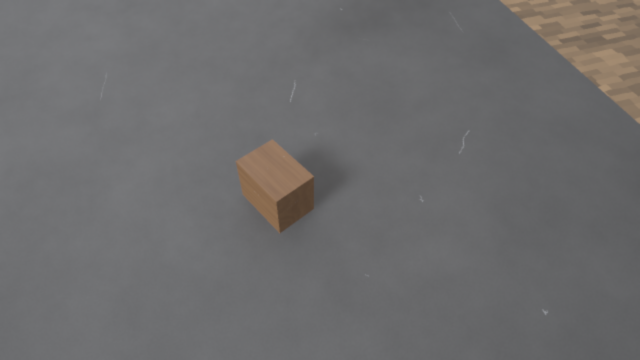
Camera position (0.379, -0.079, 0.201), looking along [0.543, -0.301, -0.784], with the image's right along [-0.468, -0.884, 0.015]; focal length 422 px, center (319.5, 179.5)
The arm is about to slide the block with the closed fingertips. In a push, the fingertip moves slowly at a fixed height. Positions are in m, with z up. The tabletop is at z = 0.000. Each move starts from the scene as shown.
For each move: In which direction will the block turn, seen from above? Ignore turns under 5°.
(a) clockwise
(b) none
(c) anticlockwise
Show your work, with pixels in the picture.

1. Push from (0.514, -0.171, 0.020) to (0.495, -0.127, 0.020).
Center of mass: (276, 186)
Path: (347, 155) to (292, 208)
Looking along the push, its line passes 0.019 m left of the center of mass.
Pushing on the left turns it clockwise.
Answer: a

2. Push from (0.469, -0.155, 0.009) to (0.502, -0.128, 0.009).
Center of mass: (276, 186)
Path: (363, 236) to (289, 209)
Looking along the push, its line passes 0.008 m left of the center of mass.
Pushing on the left turns it clockwise.
Answer: a

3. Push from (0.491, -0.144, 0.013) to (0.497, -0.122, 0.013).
Center of mass: (276, 186)
Path: (323, 208) to (283, 216)
Looking along the push, its line passes 0.020 m left of the center of mass.
Pushing on the left turns it clockwise.
Answer: a

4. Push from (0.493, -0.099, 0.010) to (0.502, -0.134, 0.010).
Center of mass: (276, 186)
Path: (244, 242) to (298, 204)
Looking along the push, its line passes 0.015 m right of the center of mass.
Pushing on the right turns it counterclockwise.
Answer: c

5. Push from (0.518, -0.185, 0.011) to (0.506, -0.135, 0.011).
Center of mass: (276, 186)
Path: (362, 152) to (297, 197)
Looking along the push, its line passes 0.011 m left of the center of mass.
Pushing on the left turns it clockwise.
Answer: a

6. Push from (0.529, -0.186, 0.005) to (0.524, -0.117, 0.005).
Center of mass: (276, 186)
Path: (354, 147) to (255, 192)
Looking along the push, its line passes 0.009 m right of the center of mass.
Pushing on the right turns it counterclockwise.
Answer: c

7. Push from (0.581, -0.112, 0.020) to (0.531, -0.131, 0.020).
Center of mass: (276, 186)
Path: (210, 116) to (270, 159)
Looking along the push, its line passes 0.009 m left of the center of mass.
Pushing on the left turns it clockwise.
Answer: a

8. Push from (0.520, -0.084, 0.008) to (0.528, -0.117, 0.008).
Center of mass: (276, 186)
Path: (202, 216) to (253, 184)
Looking along the push, its line passes 0.014 m left of the center of mass.
Pushing on the left turns it clockwise.
Answer: a
